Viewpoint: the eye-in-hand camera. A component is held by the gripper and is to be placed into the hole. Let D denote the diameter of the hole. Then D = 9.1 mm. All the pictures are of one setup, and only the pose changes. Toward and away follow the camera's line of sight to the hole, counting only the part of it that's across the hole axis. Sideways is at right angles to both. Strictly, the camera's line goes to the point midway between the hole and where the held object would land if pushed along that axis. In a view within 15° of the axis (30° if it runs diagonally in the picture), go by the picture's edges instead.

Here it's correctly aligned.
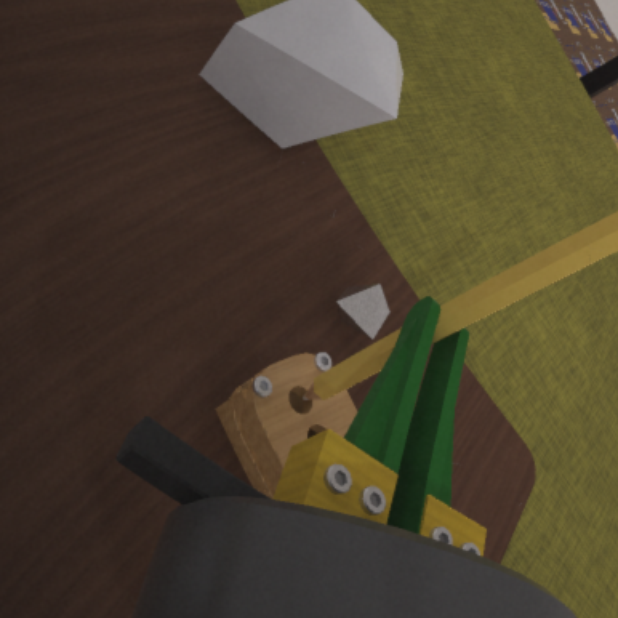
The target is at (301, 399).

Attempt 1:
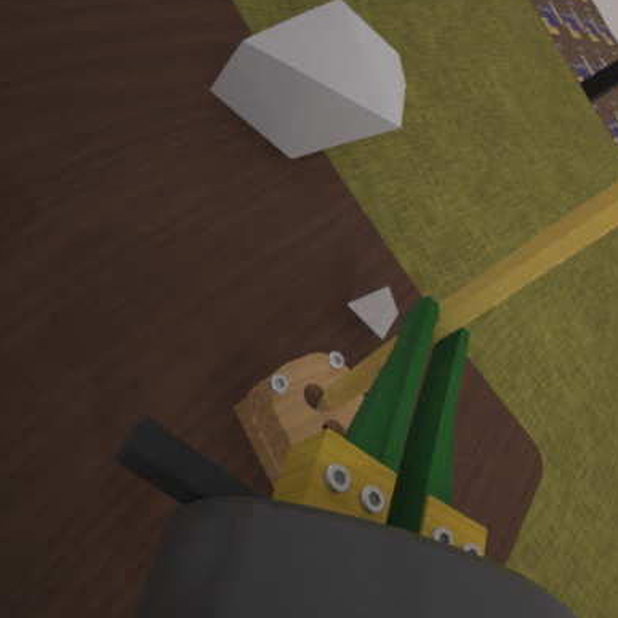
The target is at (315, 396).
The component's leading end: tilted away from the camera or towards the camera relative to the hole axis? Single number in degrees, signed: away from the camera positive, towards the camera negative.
1
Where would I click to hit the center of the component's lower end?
(316, 411)
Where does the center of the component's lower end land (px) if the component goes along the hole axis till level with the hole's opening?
(305, 418)
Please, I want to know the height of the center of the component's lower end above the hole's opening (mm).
7.0

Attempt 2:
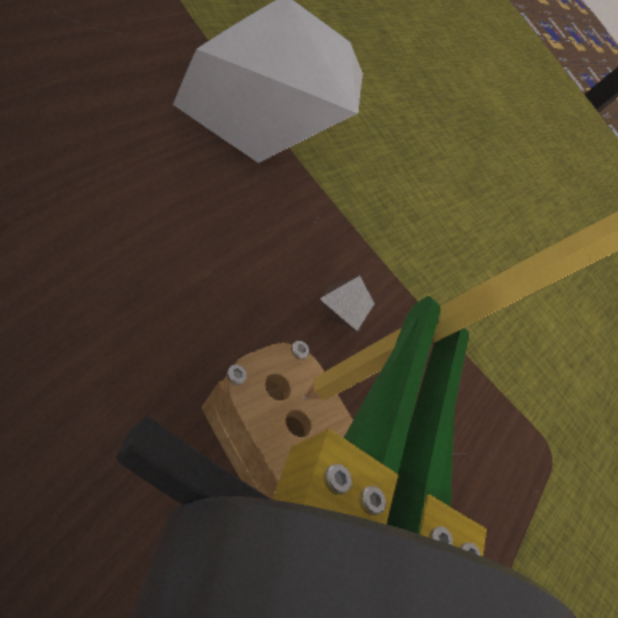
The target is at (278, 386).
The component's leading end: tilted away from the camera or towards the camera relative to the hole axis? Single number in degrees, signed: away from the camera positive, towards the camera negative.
0
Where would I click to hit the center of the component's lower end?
(304, 398)
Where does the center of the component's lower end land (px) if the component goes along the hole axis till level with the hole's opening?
(297, 405)
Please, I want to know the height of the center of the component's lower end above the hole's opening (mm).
5.4

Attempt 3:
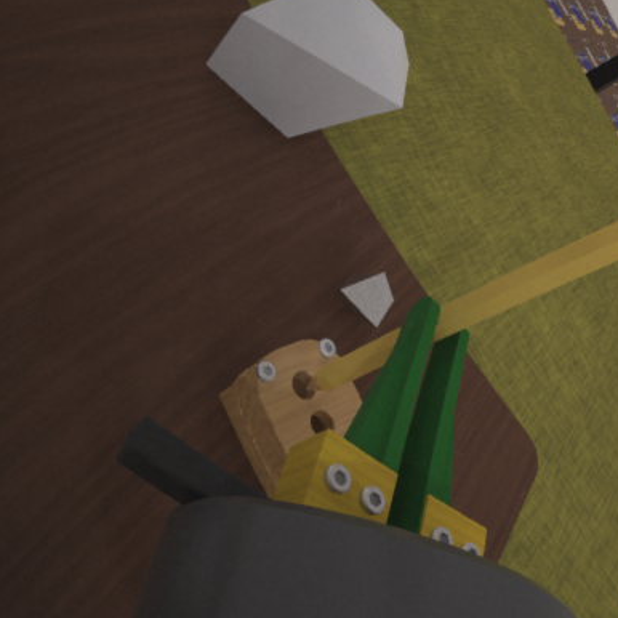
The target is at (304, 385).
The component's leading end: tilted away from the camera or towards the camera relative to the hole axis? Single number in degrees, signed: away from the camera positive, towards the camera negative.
2
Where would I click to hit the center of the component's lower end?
(307, 388)
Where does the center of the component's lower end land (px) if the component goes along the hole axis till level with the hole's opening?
(307, 388)
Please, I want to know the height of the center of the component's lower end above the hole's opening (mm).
0.2

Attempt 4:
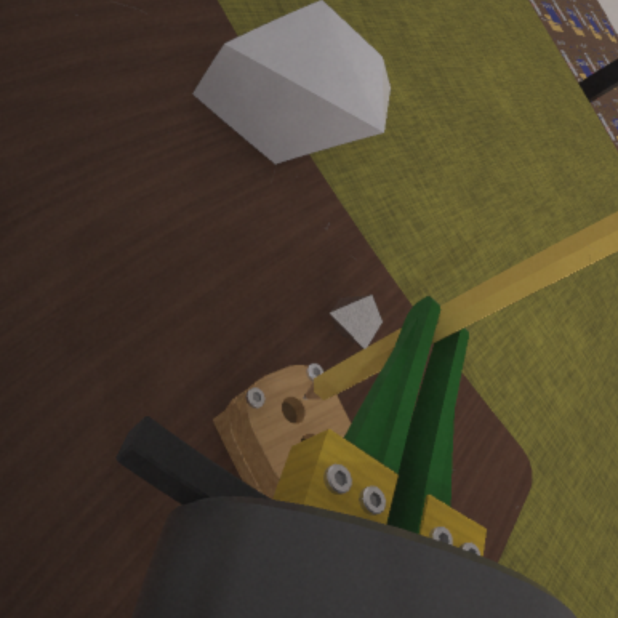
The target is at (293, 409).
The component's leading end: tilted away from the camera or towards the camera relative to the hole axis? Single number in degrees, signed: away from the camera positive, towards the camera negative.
-1
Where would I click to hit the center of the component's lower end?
(304, 398)
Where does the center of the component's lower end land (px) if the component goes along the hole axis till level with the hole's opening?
(288, 407)
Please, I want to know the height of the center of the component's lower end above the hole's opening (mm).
10.2

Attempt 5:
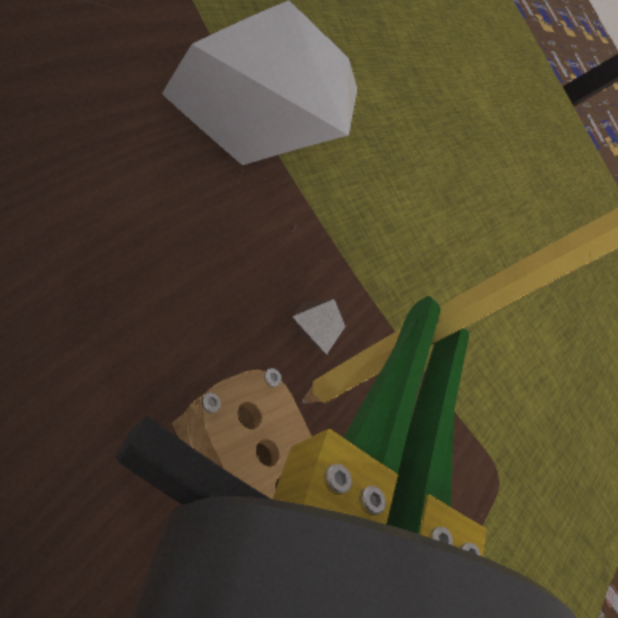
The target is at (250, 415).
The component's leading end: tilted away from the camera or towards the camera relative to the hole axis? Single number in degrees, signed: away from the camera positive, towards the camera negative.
-1
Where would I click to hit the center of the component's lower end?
(303, 401)
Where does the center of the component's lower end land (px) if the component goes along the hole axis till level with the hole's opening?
(274, 418)
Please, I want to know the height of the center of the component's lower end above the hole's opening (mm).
19.6

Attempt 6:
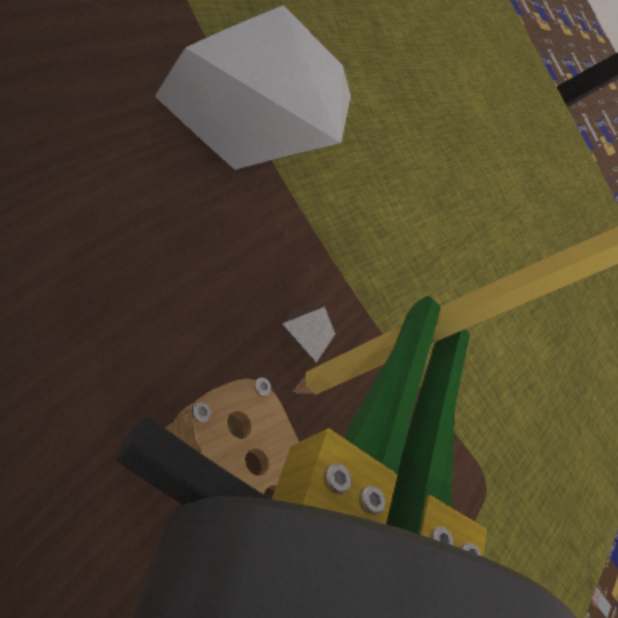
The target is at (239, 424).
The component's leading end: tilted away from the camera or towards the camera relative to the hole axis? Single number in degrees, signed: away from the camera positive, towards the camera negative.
-1
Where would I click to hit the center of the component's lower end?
(294, 391)
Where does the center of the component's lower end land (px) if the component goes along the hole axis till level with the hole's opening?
(259, 410)
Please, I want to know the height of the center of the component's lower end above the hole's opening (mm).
23.7
